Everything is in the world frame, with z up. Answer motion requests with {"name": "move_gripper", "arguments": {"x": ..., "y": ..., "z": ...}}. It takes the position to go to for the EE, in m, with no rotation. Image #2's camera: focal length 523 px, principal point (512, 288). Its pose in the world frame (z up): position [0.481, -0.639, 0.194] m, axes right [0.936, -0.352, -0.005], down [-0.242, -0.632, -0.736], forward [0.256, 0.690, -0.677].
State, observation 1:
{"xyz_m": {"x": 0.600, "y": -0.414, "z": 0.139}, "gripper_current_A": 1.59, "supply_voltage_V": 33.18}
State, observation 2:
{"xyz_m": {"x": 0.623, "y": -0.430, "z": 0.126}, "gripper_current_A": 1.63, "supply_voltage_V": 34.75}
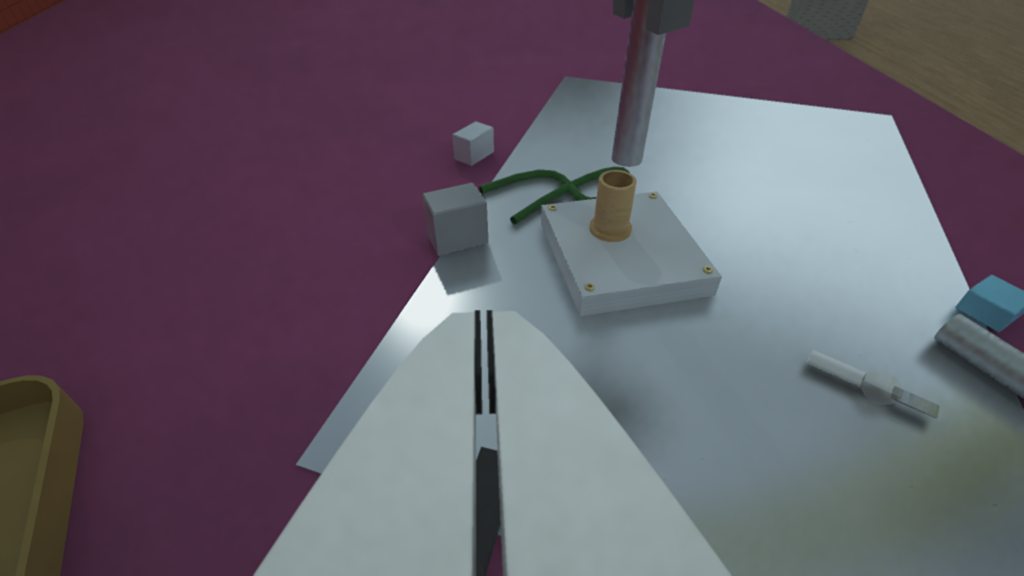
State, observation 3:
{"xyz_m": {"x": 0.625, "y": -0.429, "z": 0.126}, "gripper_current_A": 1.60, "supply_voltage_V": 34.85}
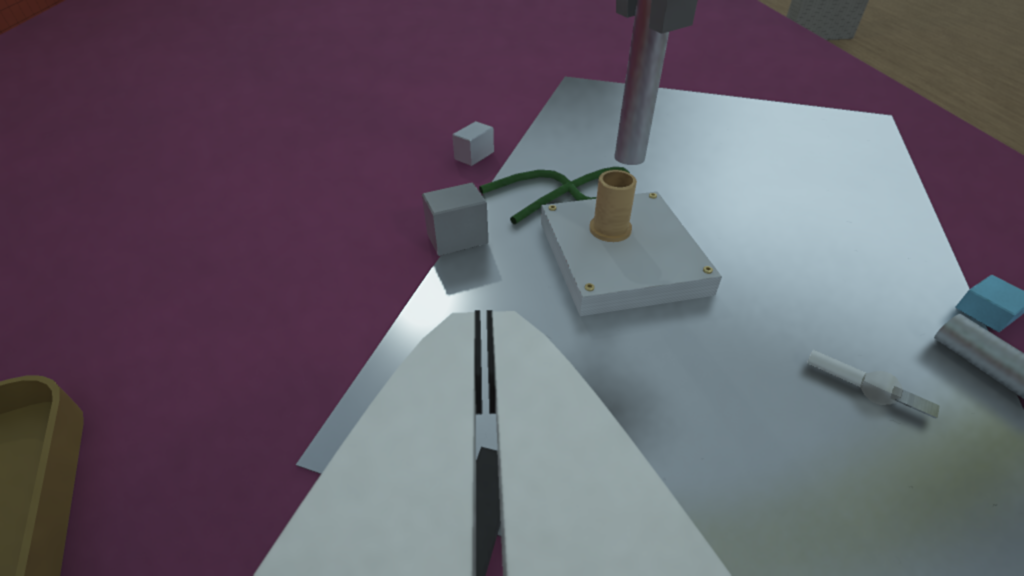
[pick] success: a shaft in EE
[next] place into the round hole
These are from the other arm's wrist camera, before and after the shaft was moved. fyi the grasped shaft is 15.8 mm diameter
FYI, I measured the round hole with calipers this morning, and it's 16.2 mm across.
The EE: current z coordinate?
0.126
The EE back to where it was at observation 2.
{"name": "move_gripper", "arguments": {"x": 0.623, "y": -0.430, "z": 0.126}}
